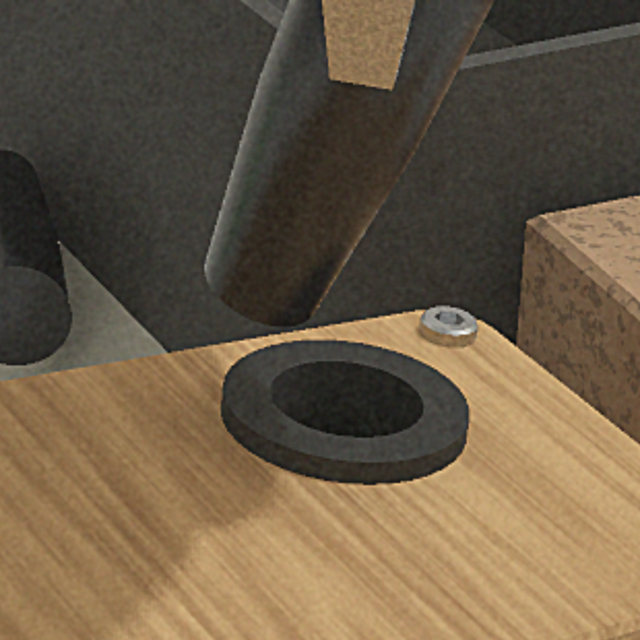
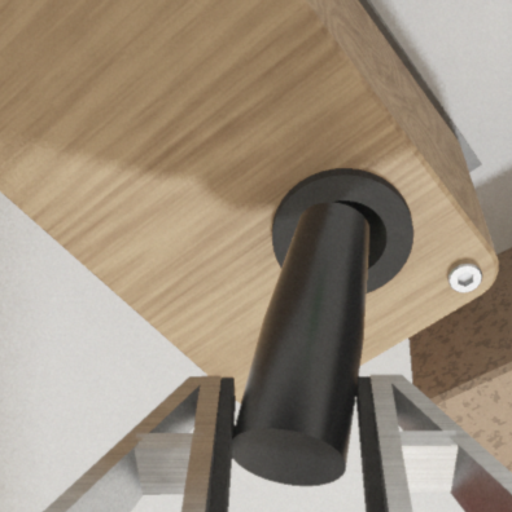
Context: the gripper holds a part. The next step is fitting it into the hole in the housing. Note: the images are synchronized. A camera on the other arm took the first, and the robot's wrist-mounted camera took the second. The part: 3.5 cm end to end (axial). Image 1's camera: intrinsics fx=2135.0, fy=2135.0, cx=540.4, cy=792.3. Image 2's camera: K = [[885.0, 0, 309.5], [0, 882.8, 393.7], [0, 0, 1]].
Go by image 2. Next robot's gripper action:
Tilt the part's rear end 12 degrees right and 16 degrees towards the camera, pivoting on its leading end. Shift the part 1.1 mm right and 7.9 mm away from the camera. Then slide it straight in.

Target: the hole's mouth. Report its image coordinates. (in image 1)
(347, 398)

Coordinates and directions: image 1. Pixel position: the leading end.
(261, 284)

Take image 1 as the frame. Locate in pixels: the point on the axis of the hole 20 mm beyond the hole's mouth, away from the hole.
(373, 169)

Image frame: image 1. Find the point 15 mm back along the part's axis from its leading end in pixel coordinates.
(328, 136)

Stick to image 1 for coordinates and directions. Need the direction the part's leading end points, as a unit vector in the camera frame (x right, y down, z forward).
[-0.43, 0.58, 0.70]

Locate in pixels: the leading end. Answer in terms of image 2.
(334, 227)

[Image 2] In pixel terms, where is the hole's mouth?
(342, 239)

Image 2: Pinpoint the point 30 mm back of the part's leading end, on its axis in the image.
(294, 422)

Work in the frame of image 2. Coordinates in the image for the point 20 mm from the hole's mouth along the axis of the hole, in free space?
(350, 321)

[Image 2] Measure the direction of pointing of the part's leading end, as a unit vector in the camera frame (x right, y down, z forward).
[0.16, -0.84, 0.52]

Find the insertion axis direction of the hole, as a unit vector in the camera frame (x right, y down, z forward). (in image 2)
[-0.02, -0.66, 0.75]

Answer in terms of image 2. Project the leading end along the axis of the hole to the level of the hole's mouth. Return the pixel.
(331, 191)

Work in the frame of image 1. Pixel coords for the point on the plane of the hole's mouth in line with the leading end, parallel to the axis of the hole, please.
(251, 393)

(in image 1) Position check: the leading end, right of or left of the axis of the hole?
left

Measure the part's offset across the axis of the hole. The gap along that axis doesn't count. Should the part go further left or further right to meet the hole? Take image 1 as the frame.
right

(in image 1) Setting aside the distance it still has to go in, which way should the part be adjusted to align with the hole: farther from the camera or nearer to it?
Farther
